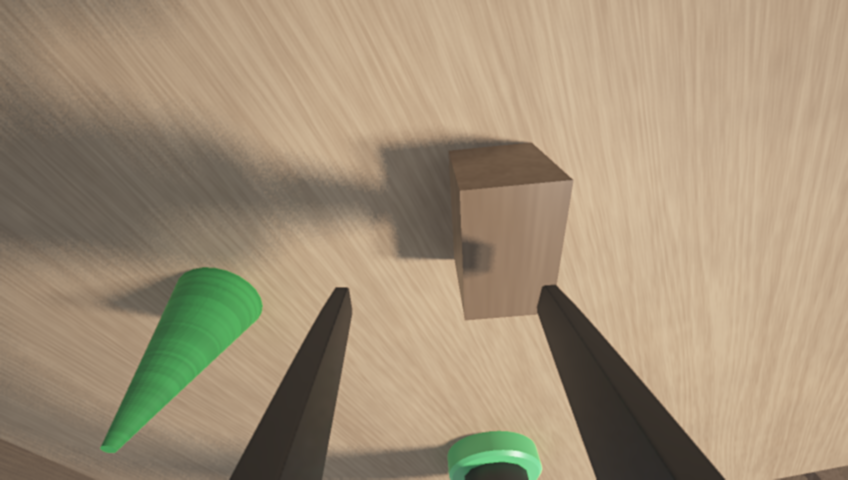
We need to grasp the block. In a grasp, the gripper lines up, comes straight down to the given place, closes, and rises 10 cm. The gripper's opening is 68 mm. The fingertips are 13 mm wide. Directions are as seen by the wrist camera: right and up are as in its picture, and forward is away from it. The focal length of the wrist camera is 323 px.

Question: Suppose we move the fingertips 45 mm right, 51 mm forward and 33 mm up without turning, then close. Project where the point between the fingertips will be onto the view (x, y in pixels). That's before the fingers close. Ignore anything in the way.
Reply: [526, 216]

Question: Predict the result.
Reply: A finger hits the block on the way in.
